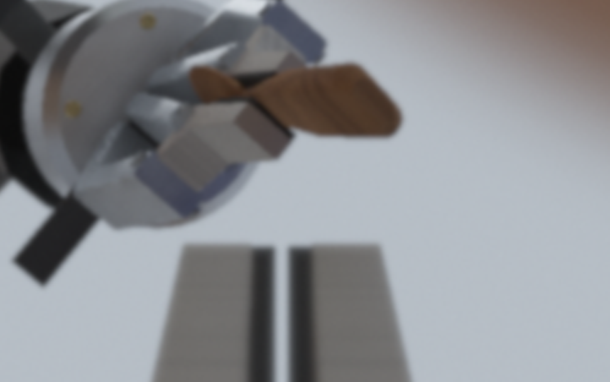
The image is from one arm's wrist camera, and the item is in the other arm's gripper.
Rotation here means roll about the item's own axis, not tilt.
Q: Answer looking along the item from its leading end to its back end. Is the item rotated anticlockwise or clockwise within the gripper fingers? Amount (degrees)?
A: 5 degrees clockwise
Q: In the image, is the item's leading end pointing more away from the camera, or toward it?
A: Toward
